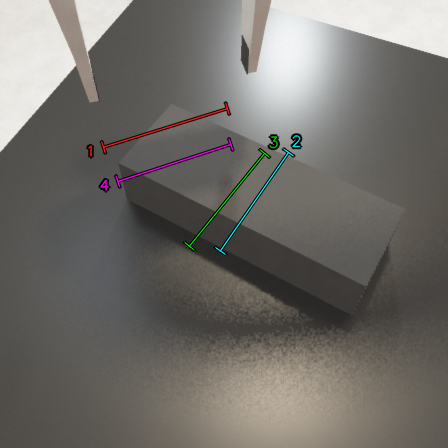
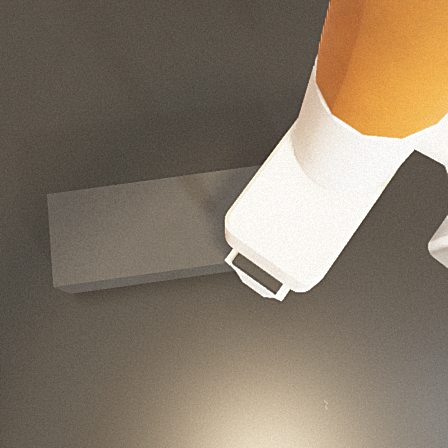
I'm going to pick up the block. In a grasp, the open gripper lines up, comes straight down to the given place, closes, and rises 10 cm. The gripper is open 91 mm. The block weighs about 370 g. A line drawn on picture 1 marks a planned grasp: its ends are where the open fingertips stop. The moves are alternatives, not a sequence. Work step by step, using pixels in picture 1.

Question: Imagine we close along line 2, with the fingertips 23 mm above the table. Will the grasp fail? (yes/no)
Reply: Open fingertips: (220, 250) and (288, 152)
Way in: clear.
The fingers overlap it by 16 mm from their tips.
Width at the pads: 60 mm
Once gripped, the pads press on it head-on.
Weight: about 370 g
Center of mass: (256, 203), 1 mm horizontally from the middle of where it's gripped
The pads can hold that.
Answer: no

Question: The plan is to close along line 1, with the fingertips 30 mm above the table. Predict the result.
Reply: Open fingertips: (103, 147) and (227, 108)
Way in: clear.
The fingers overlap it by 9 mm from their tips.
They meet a corner or a slope.
That's too steep for friction to hold.
Answer: It slips out as the fingers close.
